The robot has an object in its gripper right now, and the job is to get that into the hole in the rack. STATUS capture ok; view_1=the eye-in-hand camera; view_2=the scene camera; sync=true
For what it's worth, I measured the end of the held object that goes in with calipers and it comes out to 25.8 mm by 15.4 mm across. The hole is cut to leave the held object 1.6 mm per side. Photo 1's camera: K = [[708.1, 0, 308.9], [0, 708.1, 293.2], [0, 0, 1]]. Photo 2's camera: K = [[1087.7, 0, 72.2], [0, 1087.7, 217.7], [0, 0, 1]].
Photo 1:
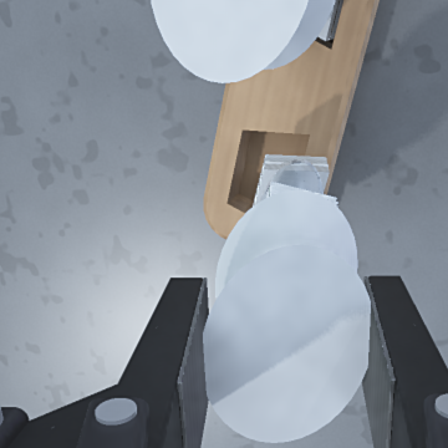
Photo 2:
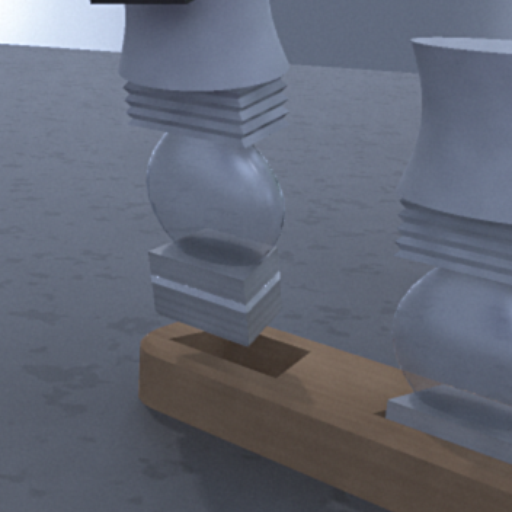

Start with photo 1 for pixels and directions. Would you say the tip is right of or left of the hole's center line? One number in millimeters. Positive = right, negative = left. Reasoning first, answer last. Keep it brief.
Tip at [285, 194], hole at [265, 176]
Gap along the axis ≈ 9.2 mm
Pushed straight in, it lands at [292, 186]
Its miss has a component of 26.5 px right
Scale that way ≈ 3.48 px/mm
Offset = 26.5 / 3.48 = 7.6 mm
=> 7.6
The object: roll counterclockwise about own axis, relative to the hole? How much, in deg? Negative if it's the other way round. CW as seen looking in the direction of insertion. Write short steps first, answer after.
Across its tip, its midline runs from [258, 188] to [311, 201]
Matched to the hole, that would run from [258, 188] to [311, 200]
So it's rolled about 1° clockwise
=> -1
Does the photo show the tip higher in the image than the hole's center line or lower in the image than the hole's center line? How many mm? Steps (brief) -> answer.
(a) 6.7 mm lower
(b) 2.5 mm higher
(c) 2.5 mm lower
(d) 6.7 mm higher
Tip at [285, 194], hole at [265, 176]
Gap along the axis ≈ 9.2 mm
Pushed straight in, it lands at [292, 186]
Its miss has a component of 8.9 px down in the image
Scale that way ≈ 3.52 px/mm
Offset = 8.9 / 3.52 = 2.5 mm
=> c
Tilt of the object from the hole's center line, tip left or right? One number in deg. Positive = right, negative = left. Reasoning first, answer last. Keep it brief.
Tip at [285, 194]
50 mm back along its center line: [285, 268]
If it were straight, that would be at [232, 254]
The difference has a component of 51.5 px right
At about 4.76 px/mm, that's 51.5 / 4.76 = 10.8 mm
Its back end leans asin(10.8 / 50) = 12° that way, so its tip points left
=> -12
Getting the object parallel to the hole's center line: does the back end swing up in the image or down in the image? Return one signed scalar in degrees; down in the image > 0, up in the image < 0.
-3
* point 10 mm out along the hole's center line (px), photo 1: [256, 185]
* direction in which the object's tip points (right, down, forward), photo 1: [-0.03, -0.43, 0.90]
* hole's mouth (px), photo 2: [245, 347]
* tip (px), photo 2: [224, 315]
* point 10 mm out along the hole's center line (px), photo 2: [248, 305]
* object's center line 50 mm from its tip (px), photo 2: [203, 94]
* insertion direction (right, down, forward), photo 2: [-0.03, 0.97, 0.25]
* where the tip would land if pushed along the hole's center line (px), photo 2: [221, 355]
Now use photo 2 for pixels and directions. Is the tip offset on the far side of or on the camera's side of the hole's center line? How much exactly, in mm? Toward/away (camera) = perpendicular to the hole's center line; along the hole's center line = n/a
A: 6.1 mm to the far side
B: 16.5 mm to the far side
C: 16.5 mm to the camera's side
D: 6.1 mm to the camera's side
D
